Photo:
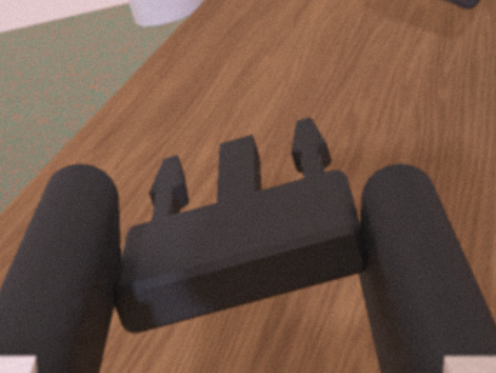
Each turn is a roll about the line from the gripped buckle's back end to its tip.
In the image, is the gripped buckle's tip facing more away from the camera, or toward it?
Away
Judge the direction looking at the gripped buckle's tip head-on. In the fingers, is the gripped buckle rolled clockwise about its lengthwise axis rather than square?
Yes
